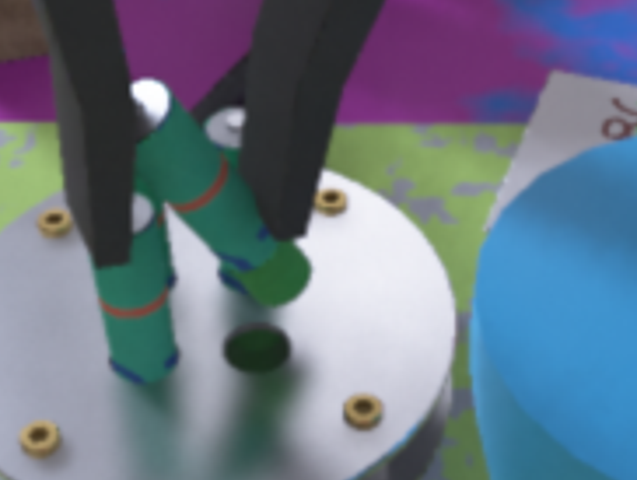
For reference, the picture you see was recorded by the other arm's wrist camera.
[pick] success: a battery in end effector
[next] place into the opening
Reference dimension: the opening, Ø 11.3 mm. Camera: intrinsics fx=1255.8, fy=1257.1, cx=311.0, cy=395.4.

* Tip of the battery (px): [283, 279]
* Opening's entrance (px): [256, 347]
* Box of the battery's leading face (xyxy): [254, 251, 312, 307]
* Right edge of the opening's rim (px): [292, 344]
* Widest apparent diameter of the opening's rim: 71 px
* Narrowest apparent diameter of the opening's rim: 51 px
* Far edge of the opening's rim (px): [255, 322]
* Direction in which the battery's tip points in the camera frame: [0.41, 0.41, 0.81]
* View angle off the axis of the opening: 43°
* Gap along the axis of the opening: 0.009 m
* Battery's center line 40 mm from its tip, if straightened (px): [270, 60]
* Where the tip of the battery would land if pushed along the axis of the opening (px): [285, 318]

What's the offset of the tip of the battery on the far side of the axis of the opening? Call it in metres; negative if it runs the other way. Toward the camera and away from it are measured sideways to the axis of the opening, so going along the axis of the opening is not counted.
0.006

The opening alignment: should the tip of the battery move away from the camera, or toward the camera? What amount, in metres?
Toward, 0.006 m

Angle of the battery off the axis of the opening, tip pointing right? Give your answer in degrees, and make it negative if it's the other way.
24

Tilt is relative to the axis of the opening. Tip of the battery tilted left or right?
Right

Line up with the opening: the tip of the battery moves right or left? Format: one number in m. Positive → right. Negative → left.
-0.005

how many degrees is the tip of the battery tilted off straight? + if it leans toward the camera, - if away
-12°

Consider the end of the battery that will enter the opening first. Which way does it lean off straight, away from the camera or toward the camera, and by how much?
Away from the camera, 12°
